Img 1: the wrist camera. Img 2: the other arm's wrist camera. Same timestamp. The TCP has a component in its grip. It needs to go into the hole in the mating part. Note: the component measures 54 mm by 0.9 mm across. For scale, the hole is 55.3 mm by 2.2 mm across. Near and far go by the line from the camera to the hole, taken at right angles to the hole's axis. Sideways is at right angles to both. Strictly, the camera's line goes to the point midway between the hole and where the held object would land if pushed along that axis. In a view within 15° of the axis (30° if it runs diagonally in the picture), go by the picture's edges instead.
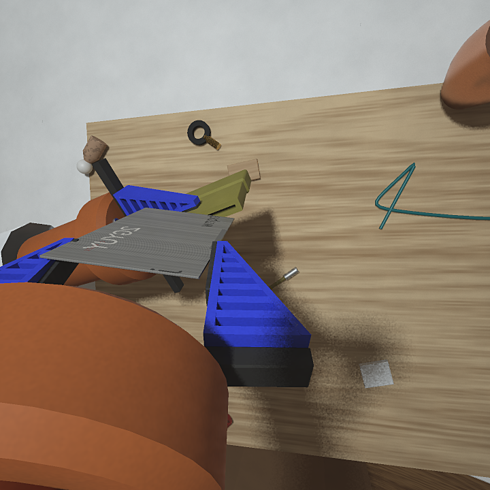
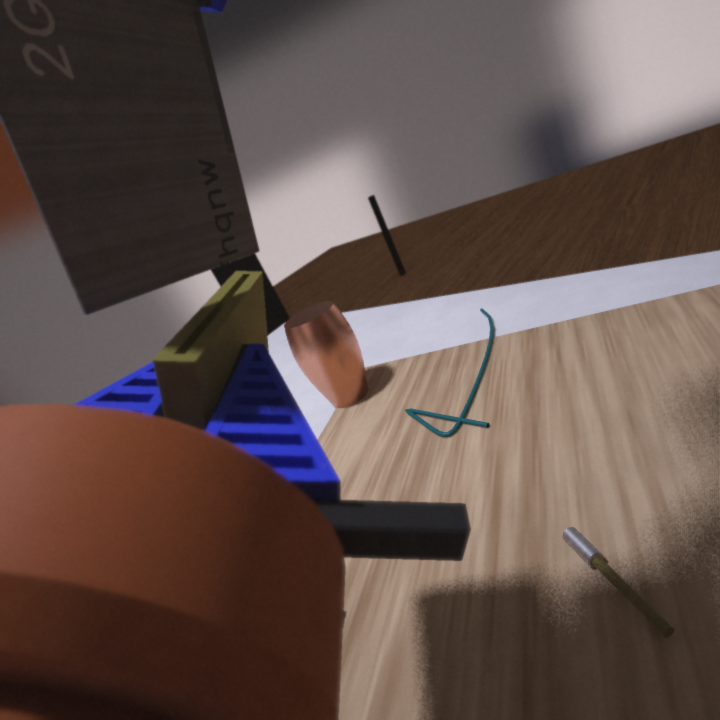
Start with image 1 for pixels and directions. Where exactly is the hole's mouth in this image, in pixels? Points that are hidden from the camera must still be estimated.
[195, 221]
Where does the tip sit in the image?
[189, 213]
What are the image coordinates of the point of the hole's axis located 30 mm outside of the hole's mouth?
[183, 243]
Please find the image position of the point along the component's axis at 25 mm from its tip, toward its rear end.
[176, 223]
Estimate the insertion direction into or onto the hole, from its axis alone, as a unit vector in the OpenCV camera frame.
[0.08, -0.47, 0.88]
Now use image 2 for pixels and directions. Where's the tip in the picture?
[188, 277]
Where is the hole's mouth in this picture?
[220, 305]
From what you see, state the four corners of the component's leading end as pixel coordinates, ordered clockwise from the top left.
[90, 312], [254, 253], [256, 252], [93, 312]
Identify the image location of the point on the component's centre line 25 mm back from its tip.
[154, 170]
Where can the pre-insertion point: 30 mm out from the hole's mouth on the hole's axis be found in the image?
[203, 178]
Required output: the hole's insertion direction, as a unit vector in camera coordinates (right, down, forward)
[-0.02, 0.89, 0.46]
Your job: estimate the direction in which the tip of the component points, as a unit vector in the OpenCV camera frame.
[0.16, 0.90, 0.41]
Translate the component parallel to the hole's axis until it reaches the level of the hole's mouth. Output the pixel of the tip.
[192, 302]
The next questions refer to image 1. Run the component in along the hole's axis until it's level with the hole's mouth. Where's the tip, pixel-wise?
[192, 209]
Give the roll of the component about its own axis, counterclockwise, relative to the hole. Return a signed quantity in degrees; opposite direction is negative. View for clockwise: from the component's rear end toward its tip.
-28.1
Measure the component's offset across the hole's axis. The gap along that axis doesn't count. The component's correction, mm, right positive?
5.4 mm
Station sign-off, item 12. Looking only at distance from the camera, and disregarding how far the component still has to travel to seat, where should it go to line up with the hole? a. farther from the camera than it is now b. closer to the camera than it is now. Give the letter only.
a
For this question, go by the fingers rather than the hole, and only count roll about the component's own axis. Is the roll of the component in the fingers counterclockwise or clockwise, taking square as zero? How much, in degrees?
4.3° clockwise
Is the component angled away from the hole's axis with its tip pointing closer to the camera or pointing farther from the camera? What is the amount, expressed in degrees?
8.2° farther
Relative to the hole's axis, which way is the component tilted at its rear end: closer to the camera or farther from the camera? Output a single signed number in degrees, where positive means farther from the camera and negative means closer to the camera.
-8.2
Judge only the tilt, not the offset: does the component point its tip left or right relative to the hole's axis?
Right
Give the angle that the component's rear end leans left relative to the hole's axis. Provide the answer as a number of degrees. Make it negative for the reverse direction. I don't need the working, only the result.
+6.6
